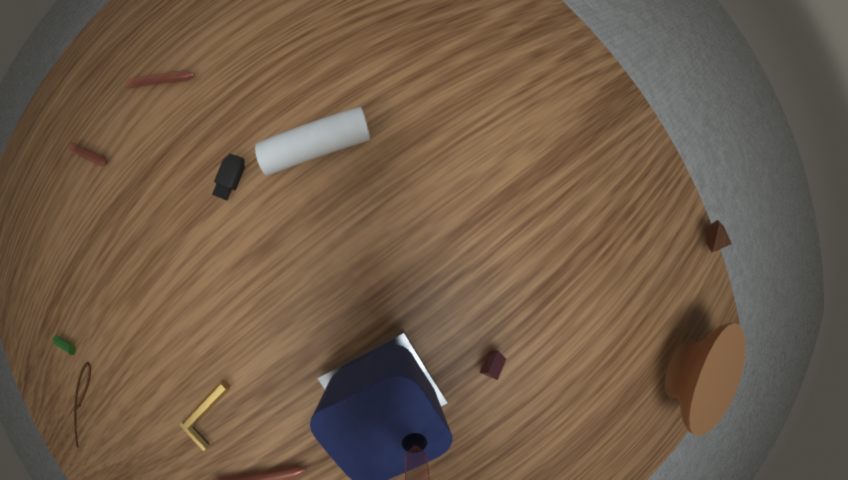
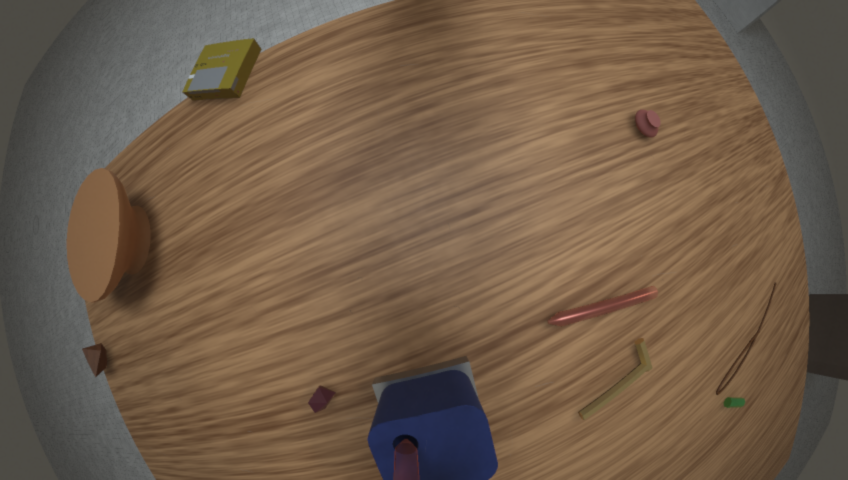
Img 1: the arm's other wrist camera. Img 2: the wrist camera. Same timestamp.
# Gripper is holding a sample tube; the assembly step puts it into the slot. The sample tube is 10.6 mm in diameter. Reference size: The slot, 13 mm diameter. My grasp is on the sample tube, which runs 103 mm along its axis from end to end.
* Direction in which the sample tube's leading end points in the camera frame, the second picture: [-0.06, 0.07, 1.00]
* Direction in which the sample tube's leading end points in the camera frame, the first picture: [-0.06, 0.07, 1.00]
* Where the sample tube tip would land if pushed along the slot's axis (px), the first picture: (415, 447)
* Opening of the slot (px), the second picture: (405, 444)
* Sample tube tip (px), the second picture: (405, 440)
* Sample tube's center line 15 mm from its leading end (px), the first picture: (416, 464)
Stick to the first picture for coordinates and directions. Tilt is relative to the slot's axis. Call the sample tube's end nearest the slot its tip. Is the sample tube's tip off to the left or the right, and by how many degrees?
The right, 3°
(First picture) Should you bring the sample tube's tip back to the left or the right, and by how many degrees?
The left, 3°
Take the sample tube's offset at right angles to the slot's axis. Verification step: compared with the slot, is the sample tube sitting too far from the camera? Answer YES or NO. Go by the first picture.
YES
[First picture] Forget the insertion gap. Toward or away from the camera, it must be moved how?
Toward the camera
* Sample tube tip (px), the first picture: (415, 447)
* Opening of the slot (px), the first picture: (414, 443)
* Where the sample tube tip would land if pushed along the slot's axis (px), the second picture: (405, 440)
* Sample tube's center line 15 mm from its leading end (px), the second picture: (406, 457)
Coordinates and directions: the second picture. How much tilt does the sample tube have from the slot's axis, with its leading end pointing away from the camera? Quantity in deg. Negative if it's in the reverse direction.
-1
